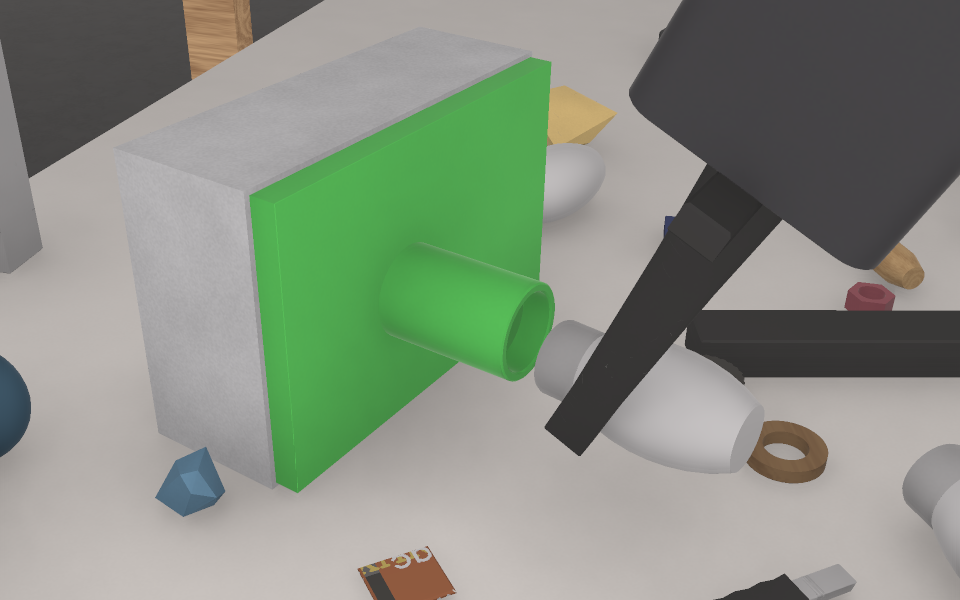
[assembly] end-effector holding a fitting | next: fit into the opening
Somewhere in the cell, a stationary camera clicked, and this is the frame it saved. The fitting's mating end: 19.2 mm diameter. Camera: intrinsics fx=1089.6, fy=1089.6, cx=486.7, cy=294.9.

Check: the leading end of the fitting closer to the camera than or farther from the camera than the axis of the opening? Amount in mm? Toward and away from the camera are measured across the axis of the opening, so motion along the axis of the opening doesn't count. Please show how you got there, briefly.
Tip at (556, 355), opening at (529, 332)
Gap along the axis ≈ 7.8 mm
Pushed straight in, it lands at (528, 345)
Its miss has a component of 3.6 px farther from the camera
Scale that way ≈ 1.68 px/mm
Offset = 3.6 / 1.68 = 2.1 mm
=> farther, 2.1 mm

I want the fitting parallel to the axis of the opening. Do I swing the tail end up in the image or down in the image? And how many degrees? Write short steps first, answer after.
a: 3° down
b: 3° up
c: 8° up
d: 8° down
Tip at (556, 355)
50 mm back along its center line: (742, 437)
If it were straight, that would be at (751, 426)
The difference has a component of 12.7 px down in the image
At about 4.52 px/mm, that's 12.7 / 4.52 = 2.8 mm
Its tail end leans asin(2.8 / 50) = 3° that way, so its tip points up in the image
=> b

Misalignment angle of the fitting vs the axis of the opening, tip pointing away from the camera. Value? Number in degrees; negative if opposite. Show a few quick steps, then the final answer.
If it were straight, the fitting would be seen about 67° from end-on
It's seen about 63° from end-on
Its tail end leans 67 - 63 = 4° closer to the camera, so its tip points farther from the camera
=> 4
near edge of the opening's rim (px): (512, 326)
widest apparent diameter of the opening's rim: 85 px
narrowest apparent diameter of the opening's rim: 35 px
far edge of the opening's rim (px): (545, 338)
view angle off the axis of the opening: 65°
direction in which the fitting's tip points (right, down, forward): [-0.79, -0.33, 0.52]
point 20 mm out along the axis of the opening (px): (602, 358)
